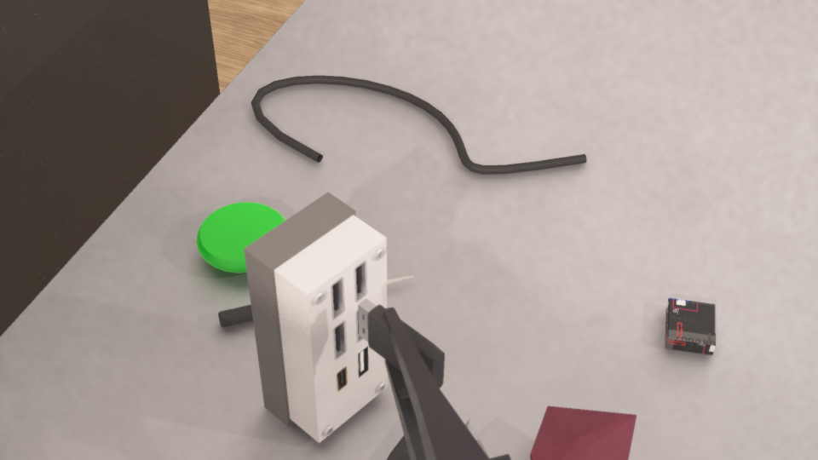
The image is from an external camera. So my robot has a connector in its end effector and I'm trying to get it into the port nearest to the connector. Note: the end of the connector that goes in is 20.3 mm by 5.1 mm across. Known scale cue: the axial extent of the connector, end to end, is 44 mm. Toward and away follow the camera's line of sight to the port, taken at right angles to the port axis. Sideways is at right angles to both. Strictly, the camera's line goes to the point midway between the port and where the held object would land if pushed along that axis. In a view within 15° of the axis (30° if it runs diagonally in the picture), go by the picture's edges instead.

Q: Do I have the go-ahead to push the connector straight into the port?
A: Yes. It's lined up and straight, so guide it straight in.
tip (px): [362, 316]
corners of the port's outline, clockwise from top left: [332, 285], [341, 278], [343, 311], [334, 317]
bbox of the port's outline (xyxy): [332, 278, 343, 317]
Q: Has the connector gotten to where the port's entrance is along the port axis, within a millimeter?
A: no
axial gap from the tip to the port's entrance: 15.0 mm
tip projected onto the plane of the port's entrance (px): [337, 298]
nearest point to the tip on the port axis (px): [362, 316]
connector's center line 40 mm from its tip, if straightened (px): [431, 368]
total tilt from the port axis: 0°
